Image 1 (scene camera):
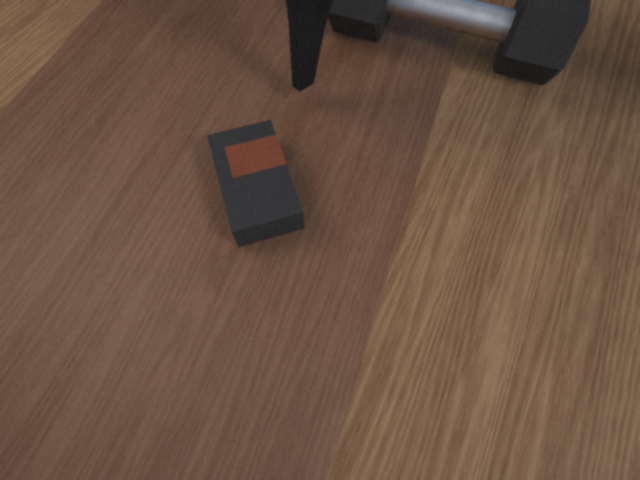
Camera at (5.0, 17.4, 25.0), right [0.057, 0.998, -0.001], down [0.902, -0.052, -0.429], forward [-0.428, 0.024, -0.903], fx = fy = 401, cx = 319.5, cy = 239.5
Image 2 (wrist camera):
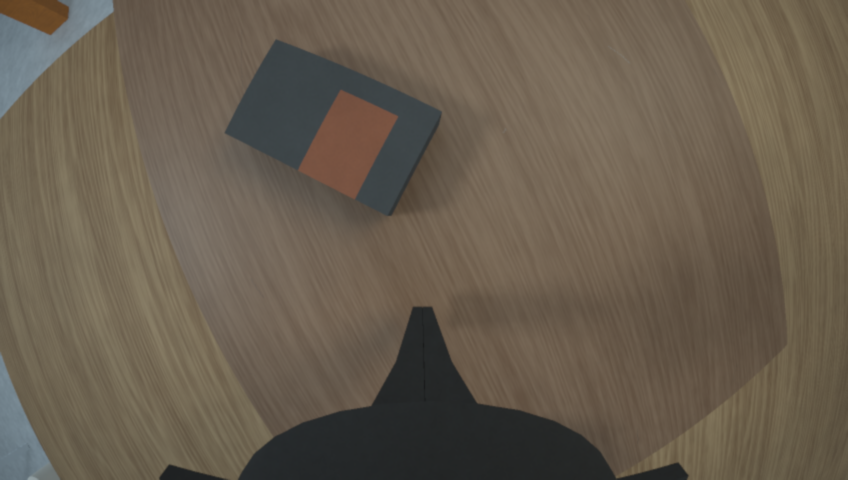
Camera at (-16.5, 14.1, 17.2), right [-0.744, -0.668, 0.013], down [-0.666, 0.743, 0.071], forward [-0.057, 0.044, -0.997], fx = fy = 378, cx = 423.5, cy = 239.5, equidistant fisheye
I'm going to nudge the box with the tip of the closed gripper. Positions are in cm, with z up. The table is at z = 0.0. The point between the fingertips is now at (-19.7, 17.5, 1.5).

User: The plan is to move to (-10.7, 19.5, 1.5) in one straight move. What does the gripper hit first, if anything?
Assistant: Nothing
